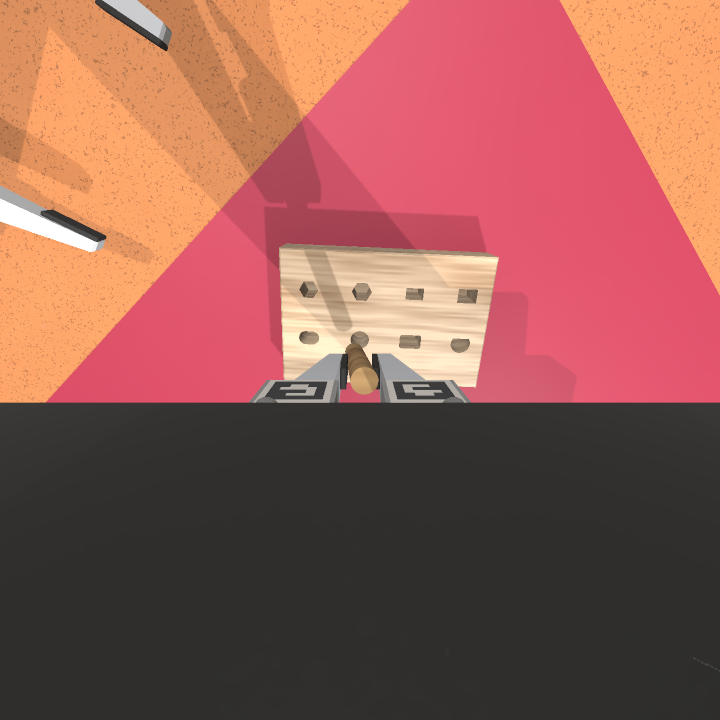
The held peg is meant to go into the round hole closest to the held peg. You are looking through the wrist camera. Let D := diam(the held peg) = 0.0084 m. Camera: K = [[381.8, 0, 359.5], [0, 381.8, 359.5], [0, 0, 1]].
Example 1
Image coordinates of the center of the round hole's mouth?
(359, 339)

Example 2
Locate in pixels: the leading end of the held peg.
(354, 351)

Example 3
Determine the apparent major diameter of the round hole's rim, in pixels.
18

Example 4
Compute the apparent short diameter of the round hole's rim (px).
17

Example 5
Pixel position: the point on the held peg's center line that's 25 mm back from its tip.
(356, 359)

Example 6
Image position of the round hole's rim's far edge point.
(359, 348)

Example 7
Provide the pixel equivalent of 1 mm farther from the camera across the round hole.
1.9

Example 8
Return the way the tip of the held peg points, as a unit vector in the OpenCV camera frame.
[-0.06, -0.15, 0.99]

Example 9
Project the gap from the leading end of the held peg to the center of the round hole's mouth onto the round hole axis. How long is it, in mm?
11.2 mm

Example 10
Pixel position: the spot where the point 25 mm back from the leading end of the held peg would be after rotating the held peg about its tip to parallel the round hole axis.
(353, 373)

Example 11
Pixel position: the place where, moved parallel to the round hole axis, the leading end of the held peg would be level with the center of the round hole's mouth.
(354, 343)

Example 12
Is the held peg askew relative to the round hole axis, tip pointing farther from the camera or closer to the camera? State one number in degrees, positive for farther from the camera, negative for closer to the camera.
14

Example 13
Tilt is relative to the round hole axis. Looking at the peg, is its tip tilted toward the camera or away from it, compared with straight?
away

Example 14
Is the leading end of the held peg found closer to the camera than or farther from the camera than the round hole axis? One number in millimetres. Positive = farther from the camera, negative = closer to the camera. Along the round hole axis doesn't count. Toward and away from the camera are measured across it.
2.1

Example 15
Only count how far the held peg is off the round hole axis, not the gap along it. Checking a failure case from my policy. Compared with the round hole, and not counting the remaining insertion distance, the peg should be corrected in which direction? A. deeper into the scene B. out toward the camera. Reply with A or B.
B

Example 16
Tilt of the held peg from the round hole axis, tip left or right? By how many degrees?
3 degrees left

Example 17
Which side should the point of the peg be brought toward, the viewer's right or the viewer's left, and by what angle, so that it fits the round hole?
The viewer's right, 3°

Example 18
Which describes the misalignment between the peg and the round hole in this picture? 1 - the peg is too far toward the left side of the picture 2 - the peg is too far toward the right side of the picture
1
